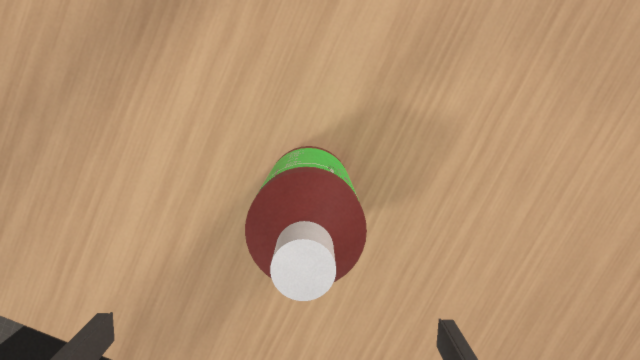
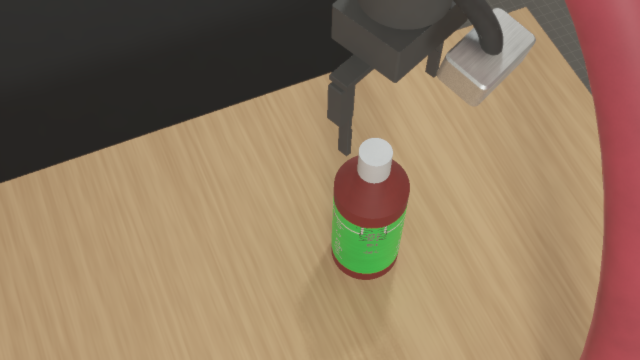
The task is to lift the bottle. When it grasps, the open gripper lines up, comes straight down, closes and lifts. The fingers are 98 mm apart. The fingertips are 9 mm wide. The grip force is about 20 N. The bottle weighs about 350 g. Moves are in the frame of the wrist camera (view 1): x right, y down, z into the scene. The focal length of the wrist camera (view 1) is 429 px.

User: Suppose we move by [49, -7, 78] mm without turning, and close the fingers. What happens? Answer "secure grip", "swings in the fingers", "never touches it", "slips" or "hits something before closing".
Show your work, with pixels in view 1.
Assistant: Open fingertips: [292, 257] and [493, 261]
Their height above the table: 153 mm
Way in: a finger hits the bottle at [289, 287].
Answer: hits something before closing

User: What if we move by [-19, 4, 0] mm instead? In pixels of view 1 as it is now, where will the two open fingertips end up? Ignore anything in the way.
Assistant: [49, 339] and [373, 345]

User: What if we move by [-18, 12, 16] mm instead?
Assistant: [84, 344] and [372, 349]
